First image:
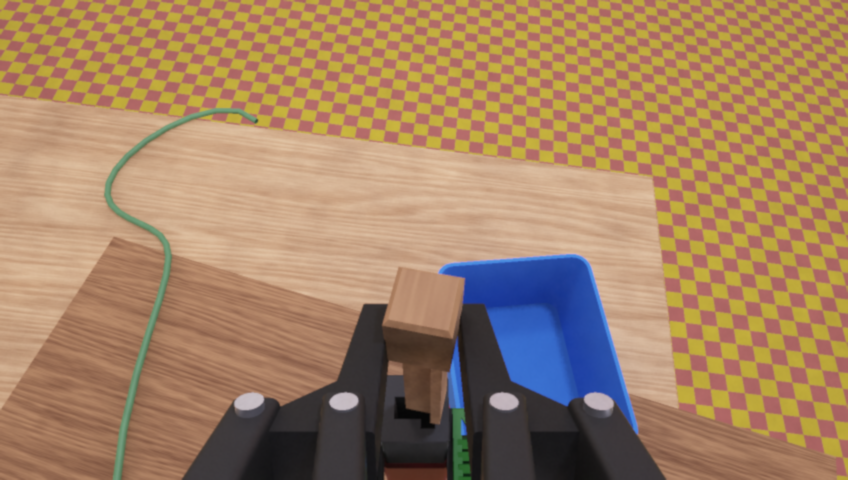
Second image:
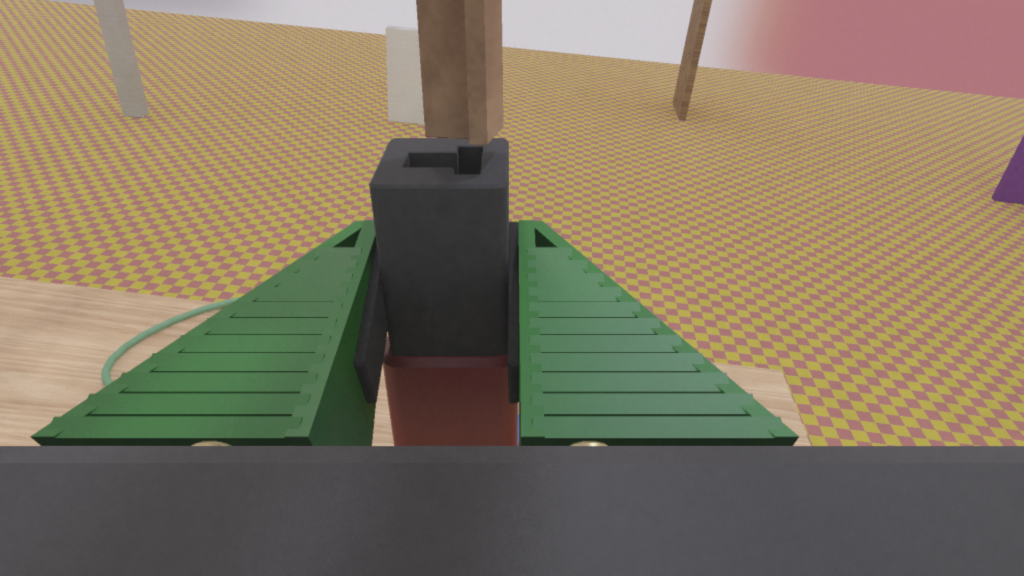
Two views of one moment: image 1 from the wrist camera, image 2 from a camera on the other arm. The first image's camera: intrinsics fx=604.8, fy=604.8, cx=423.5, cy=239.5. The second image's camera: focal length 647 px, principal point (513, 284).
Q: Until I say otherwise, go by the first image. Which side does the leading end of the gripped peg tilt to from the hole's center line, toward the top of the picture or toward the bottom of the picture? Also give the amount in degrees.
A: 5.0° down
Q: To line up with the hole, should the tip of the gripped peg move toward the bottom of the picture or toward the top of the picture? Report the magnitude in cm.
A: 0.01 cm down
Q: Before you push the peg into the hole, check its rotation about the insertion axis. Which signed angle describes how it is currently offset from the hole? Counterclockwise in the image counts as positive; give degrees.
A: -12.0°
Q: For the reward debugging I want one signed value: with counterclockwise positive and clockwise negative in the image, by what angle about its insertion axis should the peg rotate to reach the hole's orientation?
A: 12.0°
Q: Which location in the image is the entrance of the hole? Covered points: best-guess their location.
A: (414, 407)
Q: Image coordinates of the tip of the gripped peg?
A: (425, 403)
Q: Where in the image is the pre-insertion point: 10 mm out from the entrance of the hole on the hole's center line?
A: (414, 397)
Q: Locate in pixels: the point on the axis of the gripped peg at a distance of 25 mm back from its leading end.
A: (425, 366)
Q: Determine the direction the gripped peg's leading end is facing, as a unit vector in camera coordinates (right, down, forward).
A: [0.01, 0.58, 0.82]
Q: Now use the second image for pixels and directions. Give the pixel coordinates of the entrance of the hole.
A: (443, 159)
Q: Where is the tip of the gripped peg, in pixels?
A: (462, 135)
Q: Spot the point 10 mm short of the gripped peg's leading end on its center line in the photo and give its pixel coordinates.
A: (459, 62)
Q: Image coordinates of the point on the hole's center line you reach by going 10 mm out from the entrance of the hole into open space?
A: (439, 90)
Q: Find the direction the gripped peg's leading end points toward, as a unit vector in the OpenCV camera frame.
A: [0.01, 0.89, 0.46]
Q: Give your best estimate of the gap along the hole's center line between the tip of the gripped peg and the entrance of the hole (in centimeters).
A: 0.36
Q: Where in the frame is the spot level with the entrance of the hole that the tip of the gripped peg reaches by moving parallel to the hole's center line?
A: (463, 158)
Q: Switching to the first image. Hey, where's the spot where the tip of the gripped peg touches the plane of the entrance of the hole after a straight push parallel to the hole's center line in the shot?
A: (425, 407)
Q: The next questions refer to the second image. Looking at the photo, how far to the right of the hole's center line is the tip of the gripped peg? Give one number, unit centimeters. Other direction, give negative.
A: 0.29
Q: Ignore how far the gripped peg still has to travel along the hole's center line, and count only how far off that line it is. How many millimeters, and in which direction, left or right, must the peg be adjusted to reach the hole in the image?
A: 2.9 mm, left
